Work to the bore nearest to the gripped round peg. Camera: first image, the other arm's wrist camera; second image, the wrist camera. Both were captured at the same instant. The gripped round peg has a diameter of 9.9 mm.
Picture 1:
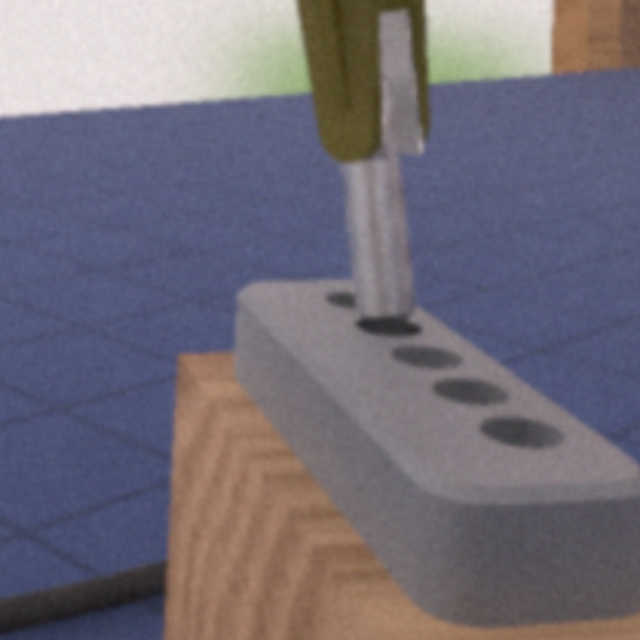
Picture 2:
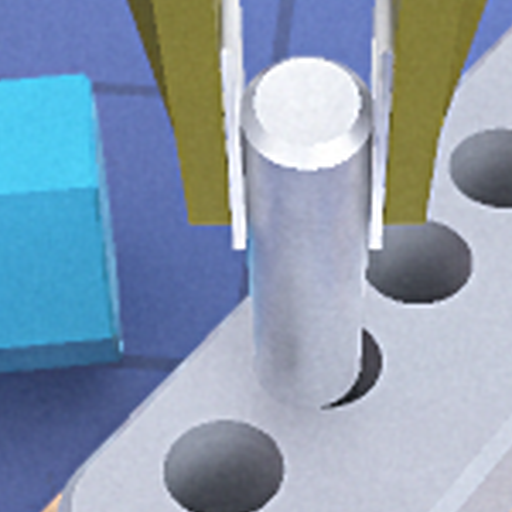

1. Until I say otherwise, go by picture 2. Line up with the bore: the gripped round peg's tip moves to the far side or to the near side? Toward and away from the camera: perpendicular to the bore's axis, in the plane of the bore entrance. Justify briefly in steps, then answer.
Picture 2: bottom at (307, 366), bore at (323, 361)
Picture 1: bottom at (386, 317), bore at (388, 326)
Let g be the gap along the axis, d the offset away from picture 2's camera, and s the offset to the right in picture 2
s ≈ -1.6 mm
In picture 2 it looks -0.5 mm out along the axis: 0.62 g + 0.78 d + 0.01 s = -0.5
In picture 1 it looks 1.4 mm out along the axis: 0.96 g - 0.14 d - 0.23 s = 1.4
Solving: g = 0.9 mm, d = -1.3 mm
Answer: Far side
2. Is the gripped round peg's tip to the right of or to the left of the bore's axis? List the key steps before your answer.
Bottom at (307, 366), bore at (323, 361)
Gap along the axis ≈ 0.9 mm
Pushed straight in, it lands at (307, 372)
Its miss has a component of 16.7 px left
Scale that way ≈ 10.65 px/mm
Offset = 16.7 / 10.65 = 1.6 mm
Answer: Left
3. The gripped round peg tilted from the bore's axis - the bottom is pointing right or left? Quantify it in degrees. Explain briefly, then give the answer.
Bottom at (307, 366)
30 mm back along its center line: (307, 178)
If it were straight, that would be at (305, 127)
The difference has a component of 1.5 px right
At about 12.84 px/mm, that's 1.5 / 12.84 = 0.1 mm
Its upper end leans asin(0.1 / 30) = 0° that way
Answer: 0°
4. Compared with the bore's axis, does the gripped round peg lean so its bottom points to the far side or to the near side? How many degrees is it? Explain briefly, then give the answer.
If it were straight, the gripped round peg would be seen about 38° from end-on
It's seen about 29° from end-on
Its upper end leans 38 - 29 = 9° to the near side, so its bottom points to the far side
Answer: Far side, 9°
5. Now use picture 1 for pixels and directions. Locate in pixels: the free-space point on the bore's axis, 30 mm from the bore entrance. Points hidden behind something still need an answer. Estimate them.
(395, 140)
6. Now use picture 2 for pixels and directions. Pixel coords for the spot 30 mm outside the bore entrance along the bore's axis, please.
(325, 122)
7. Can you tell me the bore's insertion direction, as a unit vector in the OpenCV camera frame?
[0.00, 0.51, 0.86]
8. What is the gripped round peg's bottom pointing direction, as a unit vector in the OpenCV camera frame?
[0.00, 0.35, 0.94]
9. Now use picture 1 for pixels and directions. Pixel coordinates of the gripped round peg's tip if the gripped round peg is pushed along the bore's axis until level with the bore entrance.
(386, 323)
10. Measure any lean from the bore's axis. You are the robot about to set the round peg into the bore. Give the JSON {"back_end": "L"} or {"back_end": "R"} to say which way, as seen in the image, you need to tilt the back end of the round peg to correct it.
{"back_end": "R"}
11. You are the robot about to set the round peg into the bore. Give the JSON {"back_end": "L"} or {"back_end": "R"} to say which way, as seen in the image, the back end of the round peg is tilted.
{"back_end": "L"}
